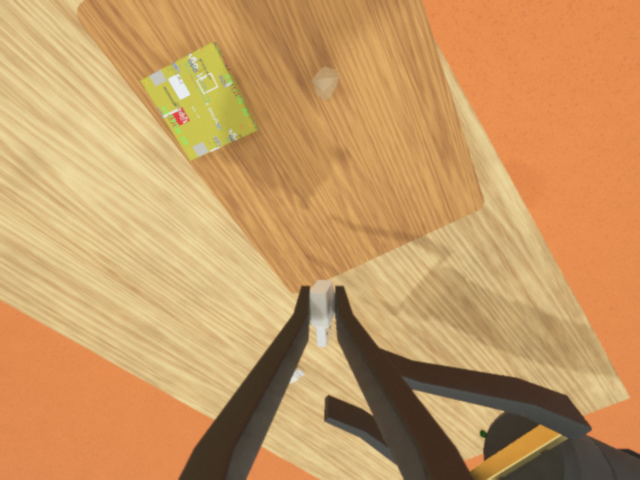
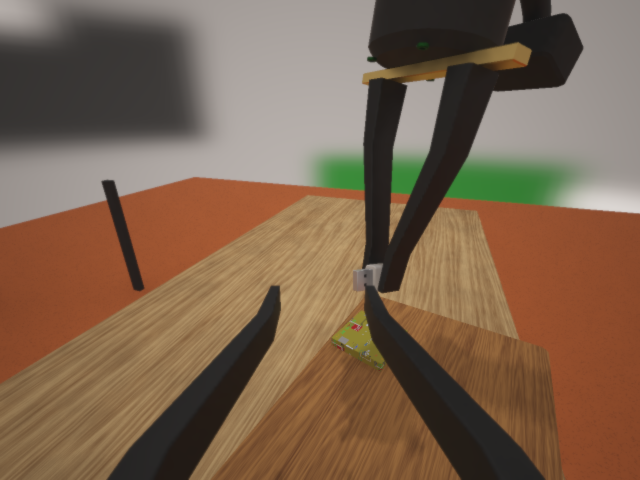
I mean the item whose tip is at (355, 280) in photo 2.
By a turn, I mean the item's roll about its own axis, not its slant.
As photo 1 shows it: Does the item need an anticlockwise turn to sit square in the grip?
Yes
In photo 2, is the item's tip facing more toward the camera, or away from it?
Toward
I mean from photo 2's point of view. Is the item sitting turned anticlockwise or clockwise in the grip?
Anticlockwise
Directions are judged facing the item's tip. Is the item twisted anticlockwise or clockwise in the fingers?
Anticlockwise
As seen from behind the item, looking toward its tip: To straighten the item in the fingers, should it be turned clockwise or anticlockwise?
Anticlockwise
